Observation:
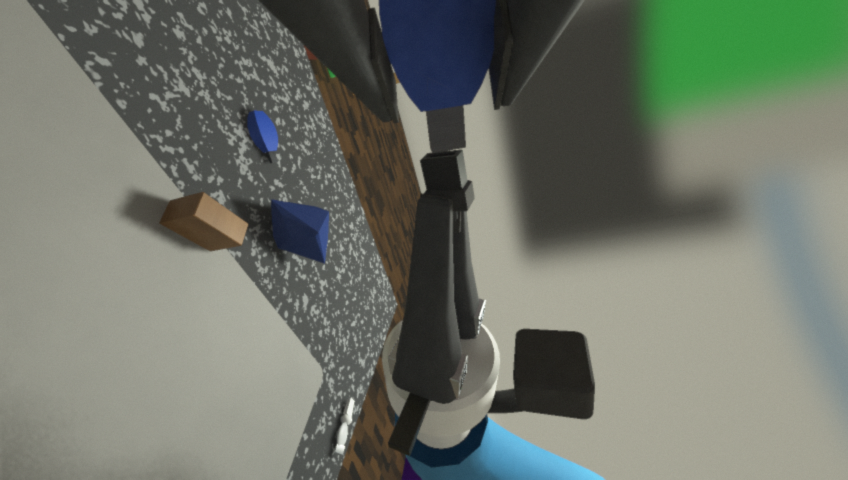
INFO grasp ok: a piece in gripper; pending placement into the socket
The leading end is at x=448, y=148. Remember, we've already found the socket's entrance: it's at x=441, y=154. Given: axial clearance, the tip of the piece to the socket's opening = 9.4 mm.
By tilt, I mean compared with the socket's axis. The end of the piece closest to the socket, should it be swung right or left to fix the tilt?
It should be swung right.

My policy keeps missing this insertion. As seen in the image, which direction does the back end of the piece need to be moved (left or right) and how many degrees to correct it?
Left, 5 degrees

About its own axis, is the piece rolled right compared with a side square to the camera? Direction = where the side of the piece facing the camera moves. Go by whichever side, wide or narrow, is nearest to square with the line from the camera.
yes

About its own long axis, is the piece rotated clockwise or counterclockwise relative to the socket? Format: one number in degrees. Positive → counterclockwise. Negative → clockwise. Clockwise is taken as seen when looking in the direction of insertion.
28

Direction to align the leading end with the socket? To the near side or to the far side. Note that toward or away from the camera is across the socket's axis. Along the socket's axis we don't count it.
far side

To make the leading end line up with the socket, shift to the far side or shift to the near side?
far side
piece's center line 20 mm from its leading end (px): x=441, y=80
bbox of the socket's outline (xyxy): [426, 151, 455, 157]
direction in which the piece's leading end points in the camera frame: [0.13, 0.84, 0.52]
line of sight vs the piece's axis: 73°
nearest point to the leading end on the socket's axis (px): x=436, y=131
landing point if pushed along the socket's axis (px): x=453, y=176
